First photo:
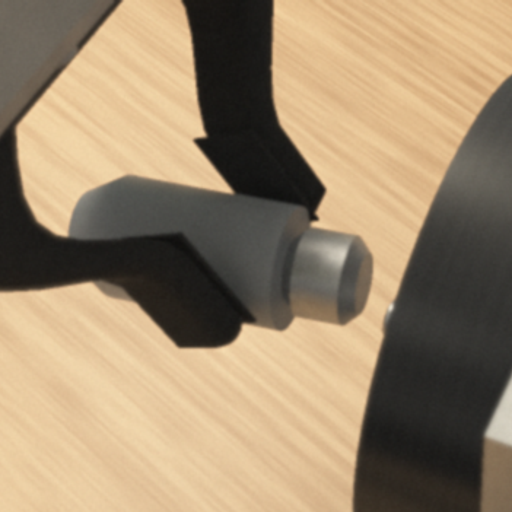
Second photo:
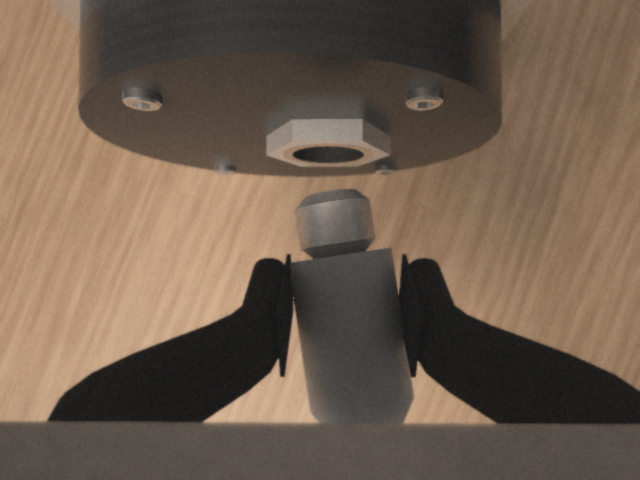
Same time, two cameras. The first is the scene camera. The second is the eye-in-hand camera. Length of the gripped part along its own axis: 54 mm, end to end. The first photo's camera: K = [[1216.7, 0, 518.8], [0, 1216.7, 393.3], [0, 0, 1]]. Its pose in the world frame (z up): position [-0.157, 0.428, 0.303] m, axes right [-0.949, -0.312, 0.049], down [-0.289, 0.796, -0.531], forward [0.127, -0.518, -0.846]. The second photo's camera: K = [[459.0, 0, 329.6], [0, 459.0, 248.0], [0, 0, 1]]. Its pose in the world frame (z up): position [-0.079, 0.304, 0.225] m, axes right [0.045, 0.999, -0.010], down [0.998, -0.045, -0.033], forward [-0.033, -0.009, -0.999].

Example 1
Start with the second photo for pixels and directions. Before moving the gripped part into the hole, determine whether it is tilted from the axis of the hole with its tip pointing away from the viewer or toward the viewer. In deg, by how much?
Toward, 1 degree

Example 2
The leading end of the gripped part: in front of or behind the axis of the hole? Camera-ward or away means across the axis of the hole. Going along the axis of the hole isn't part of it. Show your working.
The second photo: tip at [330, 194], hole at [328, 155]
The first photo: tip at [364, 283], hole at [421, 327]
Let g be the gap along the axis, d the offset away from the second photo's camera, and s the offset to the right in the second photo
s ≈ 0.6 mm
In the second photo it looks 8.7 mm out along the axis: 0.97 g + 0.23 d = 8.7
In the first photo it looks -4.3 mm across the axis (down is positive): 0.53 d + 0.85 s = -4.3
Solving: g = 11.1 mm, d = -9.1 mm
=> In front

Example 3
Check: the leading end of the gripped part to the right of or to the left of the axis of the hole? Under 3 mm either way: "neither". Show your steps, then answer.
Tip at [330, 194], hole at [328, 155]
Gap along the axis ≈ 11.1 mm
Pushed straight in, it lands at [330, 145]
Its miss has a component of 2.3 px to the right
Scale that way ≈ 4.2 px/mm
Offset = 2.3 / 4.2 = 0.5 mm
=> neither
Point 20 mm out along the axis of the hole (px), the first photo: [326, 294]
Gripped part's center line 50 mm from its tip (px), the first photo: [109, 234]
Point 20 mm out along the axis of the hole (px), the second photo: [328, 235]
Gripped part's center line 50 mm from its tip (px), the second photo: [363, 412]
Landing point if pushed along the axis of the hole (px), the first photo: [419, 302]
